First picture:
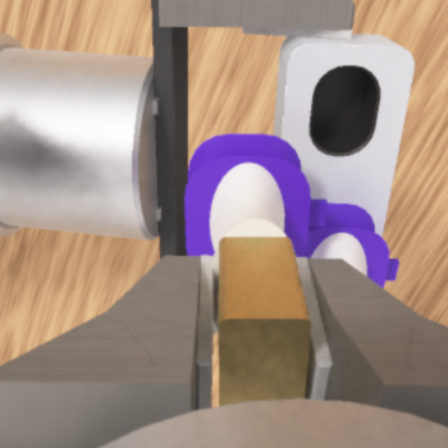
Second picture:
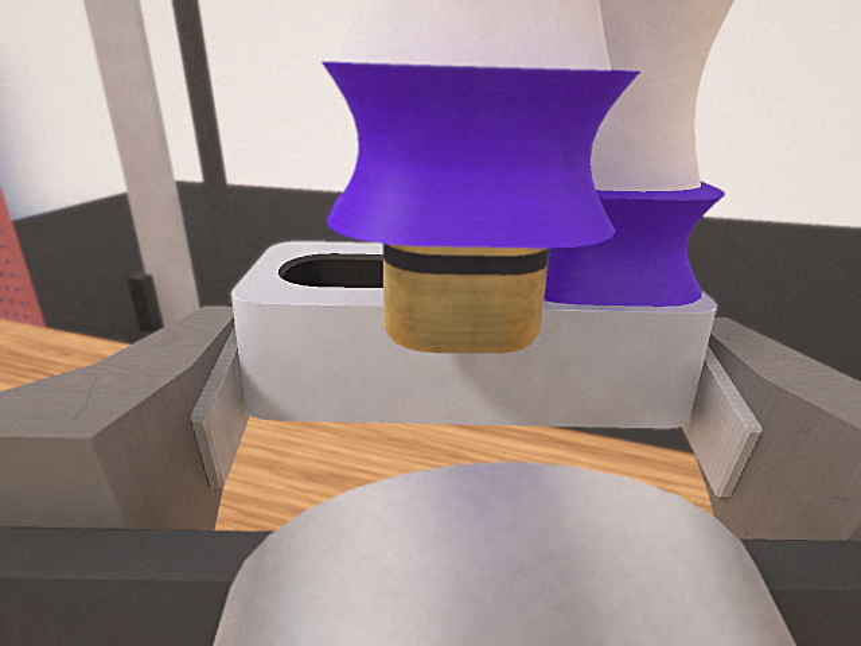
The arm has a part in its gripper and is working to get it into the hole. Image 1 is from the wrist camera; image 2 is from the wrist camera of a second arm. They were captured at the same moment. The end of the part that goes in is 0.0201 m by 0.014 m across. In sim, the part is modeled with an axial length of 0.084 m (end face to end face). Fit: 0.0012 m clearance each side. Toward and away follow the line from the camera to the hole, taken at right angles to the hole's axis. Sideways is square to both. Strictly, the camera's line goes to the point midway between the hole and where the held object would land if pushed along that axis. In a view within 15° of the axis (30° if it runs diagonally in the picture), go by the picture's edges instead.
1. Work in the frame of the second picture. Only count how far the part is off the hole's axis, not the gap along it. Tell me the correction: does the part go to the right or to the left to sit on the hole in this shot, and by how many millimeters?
To the left, 16.4 millimeters

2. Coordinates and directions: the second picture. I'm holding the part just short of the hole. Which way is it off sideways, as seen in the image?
Right.

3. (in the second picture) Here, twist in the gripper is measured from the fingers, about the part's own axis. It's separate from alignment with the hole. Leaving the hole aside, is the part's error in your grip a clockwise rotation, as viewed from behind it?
No

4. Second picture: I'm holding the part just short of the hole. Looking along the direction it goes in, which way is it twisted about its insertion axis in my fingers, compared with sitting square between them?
Counterclockwise

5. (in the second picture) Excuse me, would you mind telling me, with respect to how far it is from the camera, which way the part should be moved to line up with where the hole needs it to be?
Farther from the camera

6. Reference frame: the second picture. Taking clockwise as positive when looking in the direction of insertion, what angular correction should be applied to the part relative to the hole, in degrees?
1.5°
